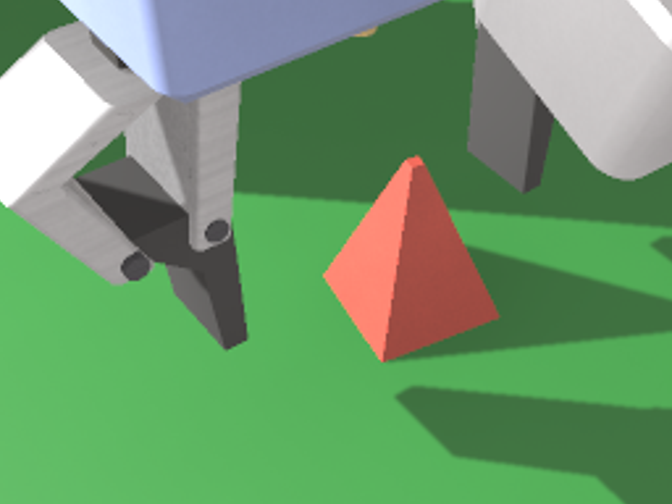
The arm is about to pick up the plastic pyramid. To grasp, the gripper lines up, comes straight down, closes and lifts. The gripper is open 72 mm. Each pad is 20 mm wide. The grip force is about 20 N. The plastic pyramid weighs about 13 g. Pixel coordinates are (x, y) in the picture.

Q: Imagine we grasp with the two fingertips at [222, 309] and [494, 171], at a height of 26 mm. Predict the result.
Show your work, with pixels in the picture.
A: Way in: clear.
The fingers overlap it by 14 mm from their tips.
Width at the pads: 13 mm
Once gripped, the pads press on it about 20° from head-on.
Weight: about 13 g
Center of mass: [411, 262], 0 mm horizontally from the middle of where it's gripped
The pads can hold that.
Answer: It's held firmly, and lifts cleanly.
